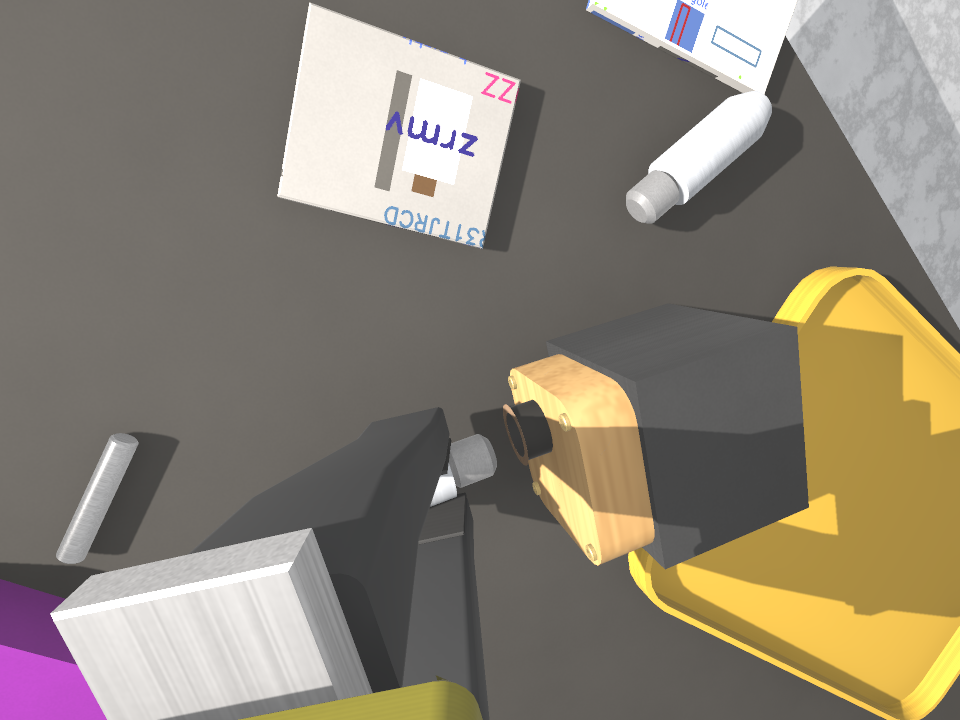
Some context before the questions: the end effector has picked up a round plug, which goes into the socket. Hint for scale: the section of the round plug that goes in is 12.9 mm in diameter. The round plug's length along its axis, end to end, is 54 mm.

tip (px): [491, 452]
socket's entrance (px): [515, 434]
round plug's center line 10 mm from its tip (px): [459, 464]
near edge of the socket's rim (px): [520, 432]
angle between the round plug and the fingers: 72 deg
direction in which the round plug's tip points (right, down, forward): [0.92, -0.30, 0.24]
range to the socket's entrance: 15.7 cm
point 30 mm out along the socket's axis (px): [417, 468]
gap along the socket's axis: 8 mm
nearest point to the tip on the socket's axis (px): [490, 443]
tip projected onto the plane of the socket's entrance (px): [515, 443]
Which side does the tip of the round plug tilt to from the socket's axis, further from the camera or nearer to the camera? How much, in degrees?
2 deg further
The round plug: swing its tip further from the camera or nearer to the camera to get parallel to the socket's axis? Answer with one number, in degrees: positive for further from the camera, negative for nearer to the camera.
-2
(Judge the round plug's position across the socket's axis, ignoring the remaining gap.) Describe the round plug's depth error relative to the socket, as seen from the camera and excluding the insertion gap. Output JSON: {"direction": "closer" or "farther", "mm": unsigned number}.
{"direction": "farther", "mm": 3}
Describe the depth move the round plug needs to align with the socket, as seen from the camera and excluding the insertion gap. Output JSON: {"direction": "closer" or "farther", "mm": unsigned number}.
{"direction": "closer", "mm": 3}
